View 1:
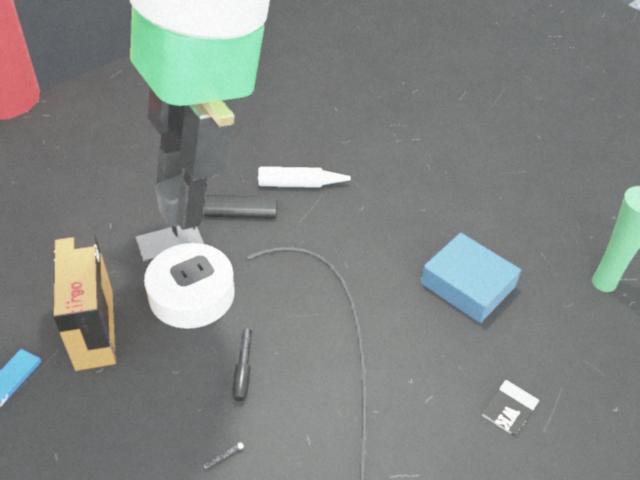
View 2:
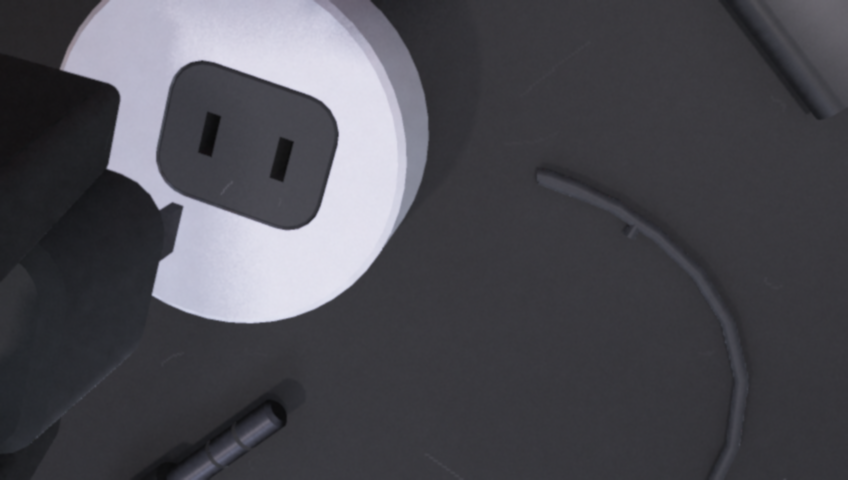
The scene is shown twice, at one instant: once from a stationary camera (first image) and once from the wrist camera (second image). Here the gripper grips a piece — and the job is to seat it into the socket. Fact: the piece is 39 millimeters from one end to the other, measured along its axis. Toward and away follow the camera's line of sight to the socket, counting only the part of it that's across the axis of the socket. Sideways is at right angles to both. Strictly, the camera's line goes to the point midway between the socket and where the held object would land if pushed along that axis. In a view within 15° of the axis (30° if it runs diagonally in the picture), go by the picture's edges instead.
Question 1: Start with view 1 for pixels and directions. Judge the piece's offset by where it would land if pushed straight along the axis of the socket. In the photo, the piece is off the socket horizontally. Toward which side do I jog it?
The right side

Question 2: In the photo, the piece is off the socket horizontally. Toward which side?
The left side

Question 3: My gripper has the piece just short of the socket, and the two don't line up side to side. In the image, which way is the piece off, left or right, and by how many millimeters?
Left, 1 mm
